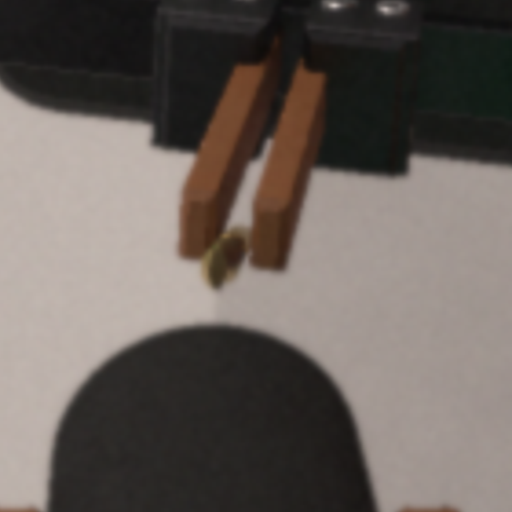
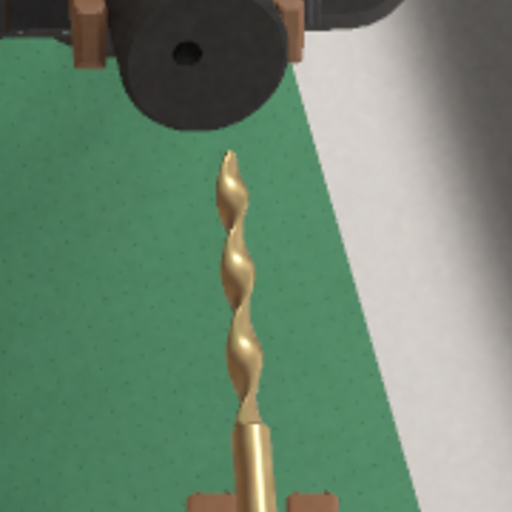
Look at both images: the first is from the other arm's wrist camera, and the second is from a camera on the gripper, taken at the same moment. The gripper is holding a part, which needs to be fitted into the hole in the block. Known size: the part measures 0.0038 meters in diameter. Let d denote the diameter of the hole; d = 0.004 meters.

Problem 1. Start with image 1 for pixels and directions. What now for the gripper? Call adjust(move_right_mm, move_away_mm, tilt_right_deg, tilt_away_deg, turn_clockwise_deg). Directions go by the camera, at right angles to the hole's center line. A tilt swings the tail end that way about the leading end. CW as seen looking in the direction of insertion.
adjust(0.3, 0.5, -3, -24, 0)
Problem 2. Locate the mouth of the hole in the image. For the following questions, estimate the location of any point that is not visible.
(242,442)
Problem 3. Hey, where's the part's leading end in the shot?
(217,270)
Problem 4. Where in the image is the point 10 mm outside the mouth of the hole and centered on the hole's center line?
(233,371)
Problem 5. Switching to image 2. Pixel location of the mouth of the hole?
(187,54)
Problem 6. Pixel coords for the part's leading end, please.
(229,159)
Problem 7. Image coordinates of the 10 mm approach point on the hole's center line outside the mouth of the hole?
(200,90)
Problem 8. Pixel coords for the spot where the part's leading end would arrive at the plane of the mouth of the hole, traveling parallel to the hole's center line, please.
(190,51)
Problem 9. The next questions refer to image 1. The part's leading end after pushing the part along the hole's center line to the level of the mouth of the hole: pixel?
(237,437)
